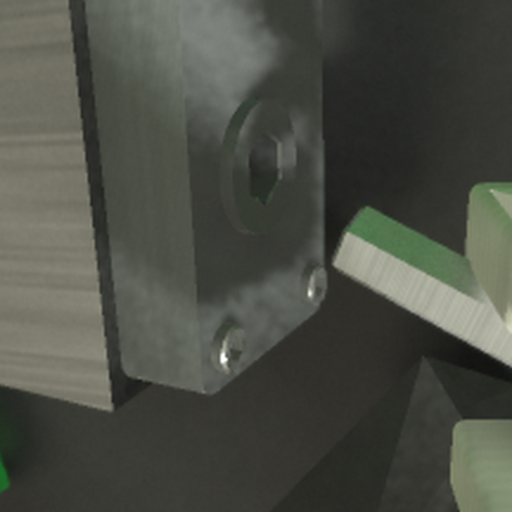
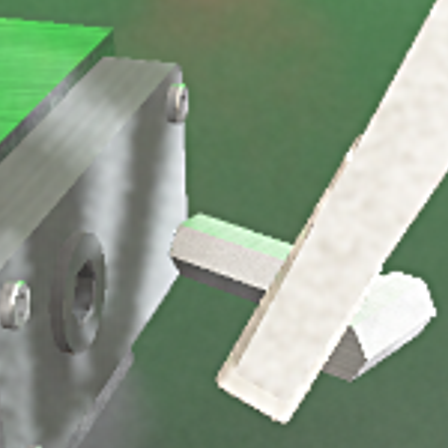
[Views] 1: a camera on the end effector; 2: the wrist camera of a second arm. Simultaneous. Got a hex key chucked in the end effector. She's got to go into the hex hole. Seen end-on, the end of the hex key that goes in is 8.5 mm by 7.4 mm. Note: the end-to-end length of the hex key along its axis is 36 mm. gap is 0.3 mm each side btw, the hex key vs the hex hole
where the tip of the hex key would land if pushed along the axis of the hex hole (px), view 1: (220, 220)
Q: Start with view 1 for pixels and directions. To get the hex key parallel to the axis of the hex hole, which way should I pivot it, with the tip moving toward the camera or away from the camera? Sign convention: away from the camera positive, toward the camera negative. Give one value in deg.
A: 7
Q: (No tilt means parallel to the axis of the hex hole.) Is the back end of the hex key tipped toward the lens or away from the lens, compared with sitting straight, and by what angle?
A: Away from the lens, 7°
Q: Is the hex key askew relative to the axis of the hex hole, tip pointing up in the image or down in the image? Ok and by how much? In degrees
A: 21° up
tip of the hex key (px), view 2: (186, 243)
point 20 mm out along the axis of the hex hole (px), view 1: (415, 182)
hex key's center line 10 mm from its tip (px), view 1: (427, 279)
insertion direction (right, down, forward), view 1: [-0.89, -0.16, 0.42]
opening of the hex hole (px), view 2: (85, 293)
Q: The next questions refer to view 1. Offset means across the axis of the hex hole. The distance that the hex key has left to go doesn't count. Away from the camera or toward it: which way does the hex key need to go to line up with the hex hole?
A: away
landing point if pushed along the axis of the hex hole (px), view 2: (69, 229)
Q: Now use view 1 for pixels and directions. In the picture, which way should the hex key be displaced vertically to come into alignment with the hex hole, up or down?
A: Up
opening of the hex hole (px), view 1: (266, 167)
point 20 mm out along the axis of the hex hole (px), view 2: (221, 311)
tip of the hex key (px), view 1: (348, 237)
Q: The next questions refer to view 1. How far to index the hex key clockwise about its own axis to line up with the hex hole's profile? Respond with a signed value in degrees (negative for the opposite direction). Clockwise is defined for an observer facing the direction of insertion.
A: -2
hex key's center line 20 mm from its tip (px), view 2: (309, 286)
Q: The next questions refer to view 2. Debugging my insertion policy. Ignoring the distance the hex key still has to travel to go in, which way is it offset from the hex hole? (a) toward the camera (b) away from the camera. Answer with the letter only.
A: a
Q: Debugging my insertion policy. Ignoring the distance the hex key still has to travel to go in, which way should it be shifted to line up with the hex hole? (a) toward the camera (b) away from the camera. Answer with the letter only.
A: b
